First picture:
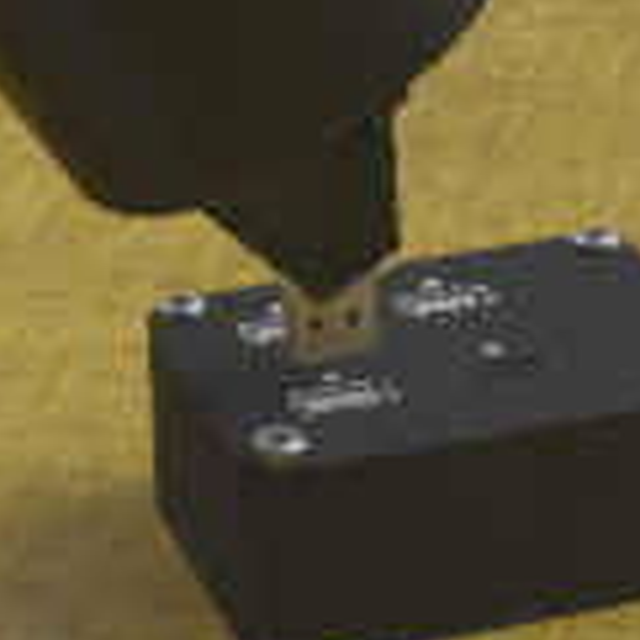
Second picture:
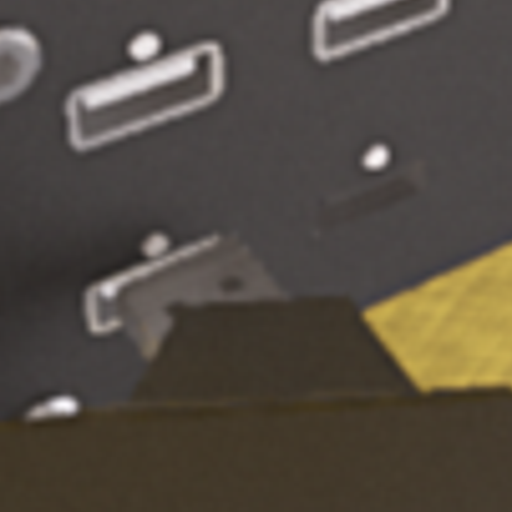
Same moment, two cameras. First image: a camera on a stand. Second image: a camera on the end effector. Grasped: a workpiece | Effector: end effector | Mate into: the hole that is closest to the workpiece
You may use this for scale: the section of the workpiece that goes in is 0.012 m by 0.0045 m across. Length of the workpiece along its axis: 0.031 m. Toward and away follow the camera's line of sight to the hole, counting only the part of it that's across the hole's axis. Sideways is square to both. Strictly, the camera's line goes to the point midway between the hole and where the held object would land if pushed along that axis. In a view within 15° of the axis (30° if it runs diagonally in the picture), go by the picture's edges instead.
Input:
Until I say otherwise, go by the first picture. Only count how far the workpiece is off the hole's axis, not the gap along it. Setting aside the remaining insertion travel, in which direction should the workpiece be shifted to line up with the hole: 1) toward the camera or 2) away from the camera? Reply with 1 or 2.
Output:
1
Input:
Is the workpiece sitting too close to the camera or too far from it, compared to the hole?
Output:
Too far
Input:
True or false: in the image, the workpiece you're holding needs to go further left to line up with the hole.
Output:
False
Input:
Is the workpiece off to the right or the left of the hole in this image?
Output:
The left
